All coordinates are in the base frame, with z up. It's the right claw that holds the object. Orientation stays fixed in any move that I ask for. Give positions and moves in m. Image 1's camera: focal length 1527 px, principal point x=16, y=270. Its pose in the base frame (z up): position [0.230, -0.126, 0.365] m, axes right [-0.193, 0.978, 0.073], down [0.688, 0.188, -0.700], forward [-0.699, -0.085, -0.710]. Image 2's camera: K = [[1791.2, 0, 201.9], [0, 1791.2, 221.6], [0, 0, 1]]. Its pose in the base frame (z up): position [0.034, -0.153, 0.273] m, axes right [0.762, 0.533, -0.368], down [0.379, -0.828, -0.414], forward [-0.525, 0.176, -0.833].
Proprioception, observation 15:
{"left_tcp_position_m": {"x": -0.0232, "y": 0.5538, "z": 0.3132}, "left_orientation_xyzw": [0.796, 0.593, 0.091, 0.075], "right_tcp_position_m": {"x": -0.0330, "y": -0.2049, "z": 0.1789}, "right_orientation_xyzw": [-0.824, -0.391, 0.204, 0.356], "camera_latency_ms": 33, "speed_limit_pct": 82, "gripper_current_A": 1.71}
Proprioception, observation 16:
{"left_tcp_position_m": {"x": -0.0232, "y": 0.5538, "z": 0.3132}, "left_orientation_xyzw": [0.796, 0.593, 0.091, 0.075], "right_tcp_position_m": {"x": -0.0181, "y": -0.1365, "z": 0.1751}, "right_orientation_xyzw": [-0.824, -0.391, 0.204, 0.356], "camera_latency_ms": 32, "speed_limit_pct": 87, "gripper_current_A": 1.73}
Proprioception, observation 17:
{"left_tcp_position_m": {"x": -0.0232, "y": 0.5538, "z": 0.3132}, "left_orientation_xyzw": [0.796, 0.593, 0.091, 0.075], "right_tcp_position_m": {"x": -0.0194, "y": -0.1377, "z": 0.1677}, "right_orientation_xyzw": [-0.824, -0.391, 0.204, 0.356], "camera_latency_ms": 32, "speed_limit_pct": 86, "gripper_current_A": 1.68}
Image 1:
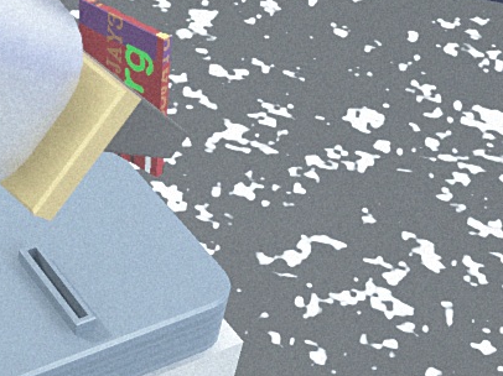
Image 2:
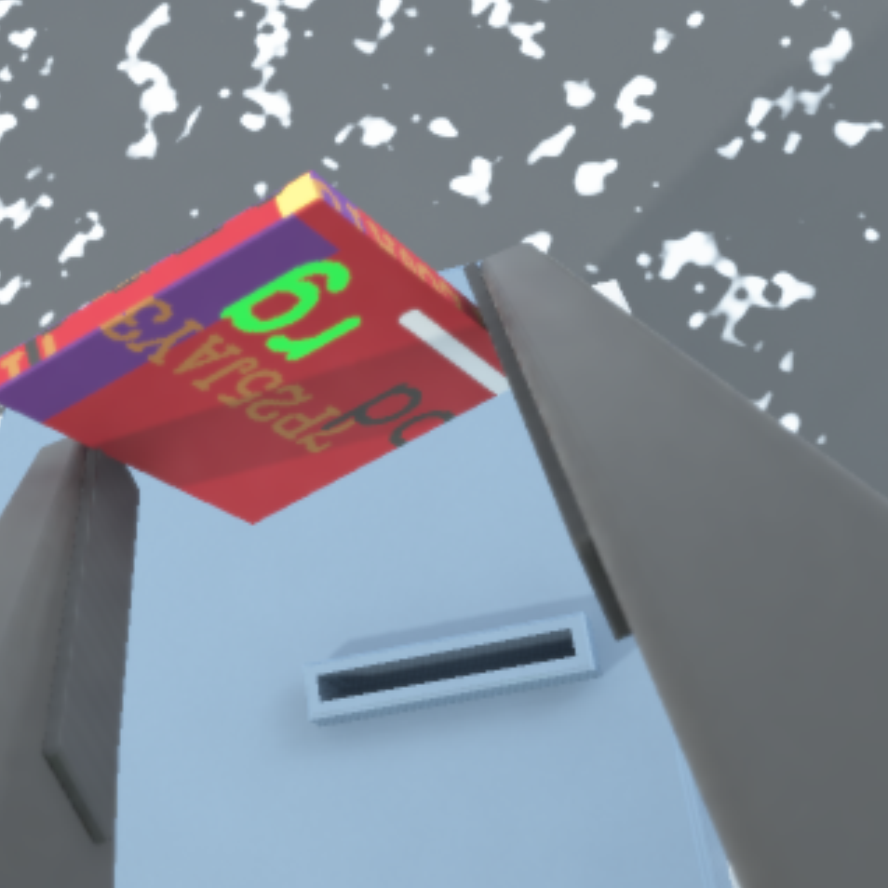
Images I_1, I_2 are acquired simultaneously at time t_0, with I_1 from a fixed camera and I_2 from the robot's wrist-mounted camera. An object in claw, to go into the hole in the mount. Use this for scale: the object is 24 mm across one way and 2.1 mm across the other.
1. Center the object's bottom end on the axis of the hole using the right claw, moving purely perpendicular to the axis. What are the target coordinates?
{"x": -0.0227, "y": -0.1474, "z": 0.1677}
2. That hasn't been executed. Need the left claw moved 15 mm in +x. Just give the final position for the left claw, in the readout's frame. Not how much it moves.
{"x": -0.0082, "y": 0.5538, "z": 0.3132}
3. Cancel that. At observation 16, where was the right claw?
{"x": -0.0181, "y": -0.1365, "z": 0.1751}
